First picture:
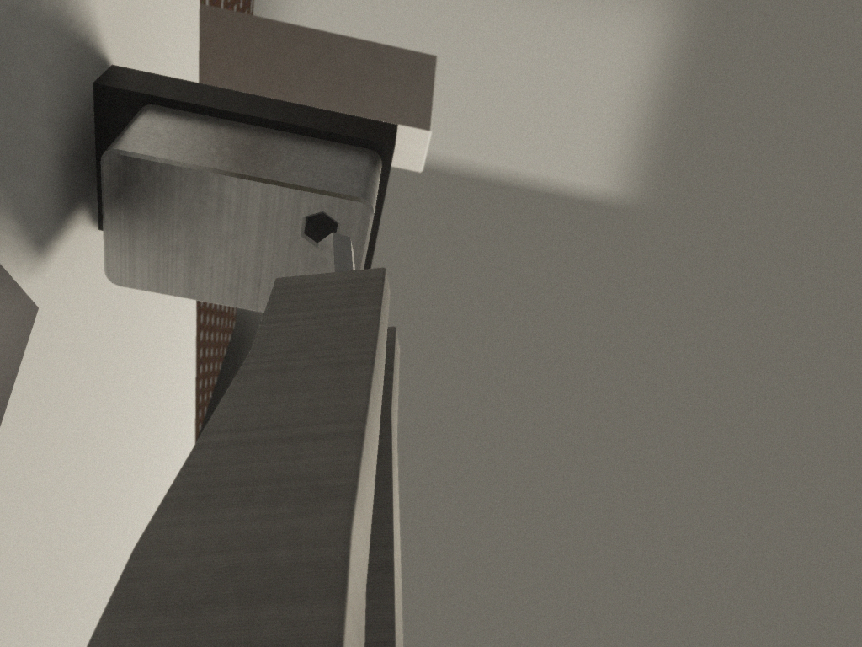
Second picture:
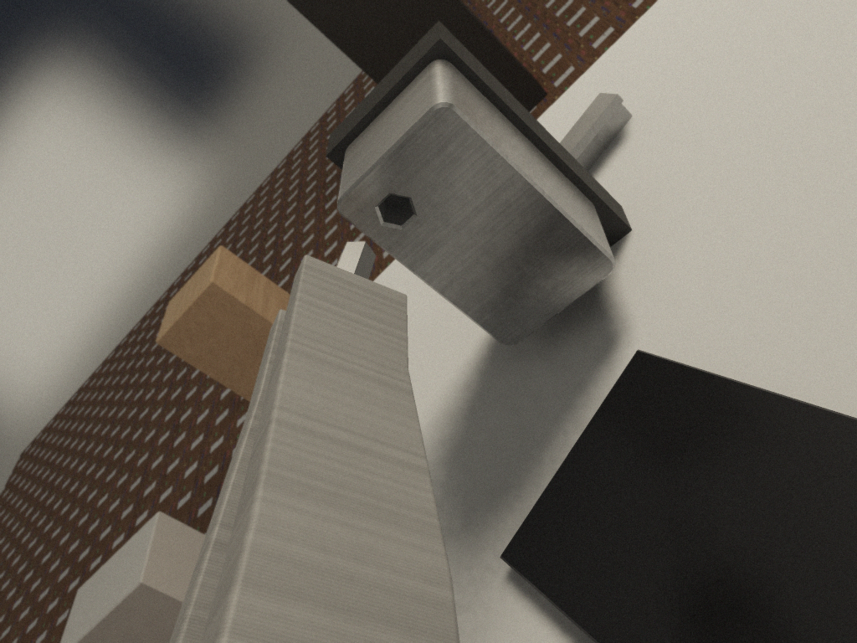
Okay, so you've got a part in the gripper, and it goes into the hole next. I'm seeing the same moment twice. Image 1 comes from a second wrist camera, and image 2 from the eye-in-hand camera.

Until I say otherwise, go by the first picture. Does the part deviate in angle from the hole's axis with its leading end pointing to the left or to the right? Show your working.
Leading end at (336, 246)
10 mm back along its center line: (337, 268)
If it were straight, that would be at (331, 268)
The difference has a component of 5.9 px to the right
At about 4.29 px/mm, that's 5.9 / 4.29 = 1.4 mm
Its back end leans asin(1.4 / 10) = 8° that way, so its leading end points to the left
Answer: left
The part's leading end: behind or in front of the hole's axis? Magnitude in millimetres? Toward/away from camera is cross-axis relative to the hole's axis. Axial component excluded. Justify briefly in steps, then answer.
The first picture: leading end at (336, 246), hole at (320, 230)
The second picture: leading end at (358, 255), hole at (396, 211)
Let g be the gap along the axis, d the offset away from the first picture's camera, and s the offset to the right in the first picture
s ≈ 4.9 mm
In the first picture it looks 2.9 mm out along the axis: 0.51 g + 0.86 d - 0.02 s = 2.9
In the second picture it looks 11.0 mm out along the axis: 0.49 g - 0.61 d - 0.62 s = 11.0
Solving: g = 19.0 mm, d = -7.8 mm
Answer: in front, 7.8 mm
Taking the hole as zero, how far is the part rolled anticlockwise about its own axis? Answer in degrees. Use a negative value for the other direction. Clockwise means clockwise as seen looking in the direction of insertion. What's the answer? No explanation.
19
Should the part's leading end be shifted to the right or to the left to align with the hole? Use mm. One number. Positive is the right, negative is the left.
-4.9
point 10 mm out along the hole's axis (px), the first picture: (315, 249)
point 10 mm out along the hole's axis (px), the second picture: (395, 230)
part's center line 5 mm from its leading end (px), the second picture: (355, 264)
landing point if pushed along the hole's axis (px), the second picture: (362, 216)
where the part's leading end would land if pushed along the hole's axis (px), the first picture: (344, 209)
